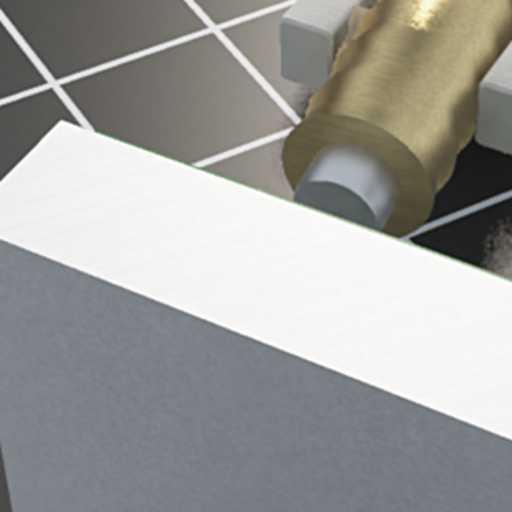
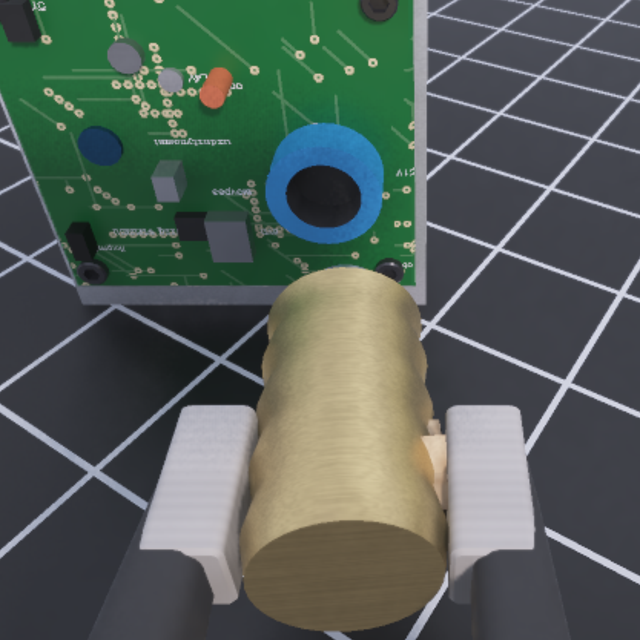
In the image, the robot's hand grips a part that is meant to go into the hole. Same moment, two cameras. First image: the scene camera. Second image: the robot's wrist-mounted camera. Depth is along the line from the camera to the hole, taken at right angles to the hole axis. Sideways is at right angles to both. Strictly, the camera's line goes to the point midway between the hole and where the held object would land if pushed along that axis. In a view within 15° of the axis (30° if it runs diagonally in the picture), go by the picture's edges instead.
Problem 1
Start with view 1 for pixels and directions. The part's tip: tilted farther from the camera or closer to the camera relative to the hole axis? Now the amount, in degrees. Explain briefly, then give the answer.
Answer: Tip at (335, 215)
30 mm back along its center line: (416, 76)
If it were straight, that would be at (433, 90)
The difference has a component of 1.9 px closer to the camera
At about 5.2 px/mm, that's 1.9 / 5.2 = 0.4 mm
Its back end leans asin(0.4 / 30) = 1° that way, so its tip points farther from the camera
=> Farther, 1 deg
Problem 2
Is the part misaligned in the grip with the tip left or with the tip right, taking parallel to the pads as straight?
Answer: Right
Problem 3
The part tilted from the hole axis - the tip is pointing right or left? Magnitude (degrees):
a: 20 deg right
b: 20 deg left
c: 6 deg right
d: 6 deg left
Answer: c
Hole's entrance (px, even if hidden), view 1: (274, 372)
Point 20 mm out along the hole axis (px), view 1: (349, 272)
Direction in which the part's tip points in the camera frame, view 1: [-0.41, 0.71, -0.57]
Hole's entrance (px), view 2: (323, 197)
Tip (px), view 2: (345, 296)
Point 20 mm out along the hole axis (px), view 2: (310, 267)
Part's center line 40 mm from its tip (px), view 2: (345, 528)
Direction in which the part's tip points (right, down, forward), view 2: [-0.09, -0.59, 0.80]
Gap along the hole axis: 28.0 mm
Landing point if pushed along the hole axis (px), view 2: (357, 193)
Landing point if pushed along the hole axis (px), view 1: (229, 349)
